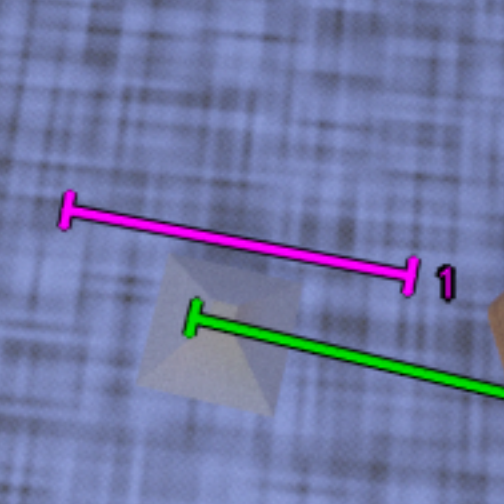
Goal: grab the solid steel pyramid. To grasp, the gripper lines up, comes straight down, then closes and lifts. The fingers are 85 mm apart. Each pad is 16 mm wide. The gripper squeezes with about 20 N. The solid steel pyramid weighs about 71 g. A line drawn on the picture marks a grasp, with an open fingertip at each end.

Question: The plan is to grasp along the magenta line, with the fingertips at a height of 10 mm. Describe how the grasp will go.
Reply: The fingers miss it, and close on air.
